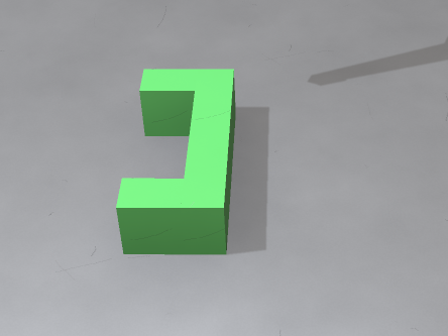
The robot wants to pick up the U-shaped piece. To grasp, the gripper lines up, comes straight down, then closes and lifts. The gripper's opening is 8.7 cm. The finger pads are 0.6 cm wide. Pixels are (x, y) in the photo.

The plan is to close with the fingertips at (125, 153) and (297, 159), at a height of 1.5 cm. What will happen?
It's held firmly, and lifts cleanly.
